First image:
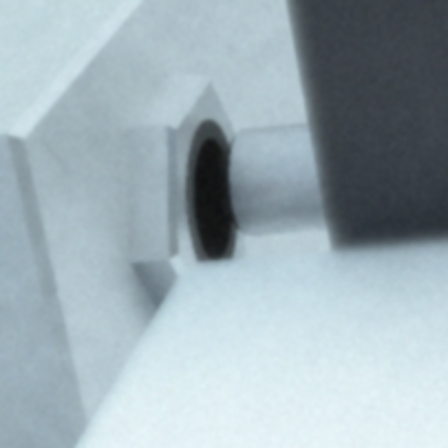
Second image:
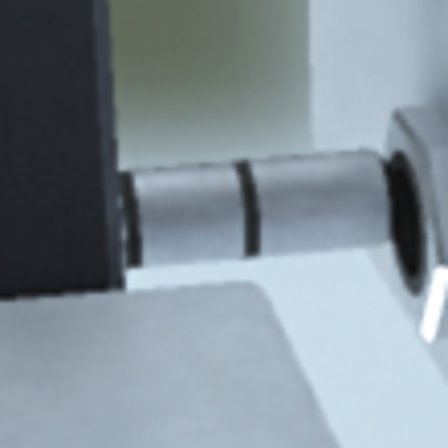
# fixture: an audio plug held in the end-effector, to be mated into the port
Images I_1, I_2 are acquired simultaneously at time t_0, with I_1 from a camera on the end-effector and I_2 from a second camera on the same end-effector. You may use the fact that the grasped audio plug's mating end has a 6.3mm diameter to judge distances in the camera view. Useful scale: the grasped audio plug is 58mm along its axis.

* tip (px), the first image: [230, 183]
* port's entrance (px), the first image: [212, 199]
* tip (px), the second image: [391, 196]
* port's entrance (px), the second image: [406, 222]
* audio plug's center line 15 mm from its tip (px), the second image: [157, 217]
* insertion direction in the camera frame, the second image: [1.00, -0.09, -0.03]
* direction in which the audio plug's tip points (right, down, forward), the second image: [1.00, -0.09, -0.03]
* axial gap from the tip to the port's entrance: 0.2 mm
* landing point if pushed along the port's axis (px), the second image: [393, 196]
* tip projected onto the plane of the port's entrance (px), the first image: [228, 183]
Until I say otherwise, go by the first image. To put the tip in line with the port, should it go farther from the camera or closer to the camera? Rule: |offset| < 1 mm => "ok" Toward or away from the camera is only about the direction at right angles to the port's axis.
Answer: closer
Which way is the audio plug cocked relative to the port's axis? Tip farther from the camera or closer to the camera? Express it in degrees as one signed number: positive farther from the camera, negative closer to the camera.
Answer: 0
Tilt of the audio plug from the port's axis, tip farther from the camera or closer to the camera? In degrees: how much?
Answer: 0°
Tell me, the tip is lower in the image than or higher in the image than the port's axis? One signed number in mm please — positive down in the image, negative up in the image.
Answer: -0.8
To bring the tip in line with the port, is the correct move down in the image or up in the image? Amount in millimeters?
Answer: down, 0.8 mm
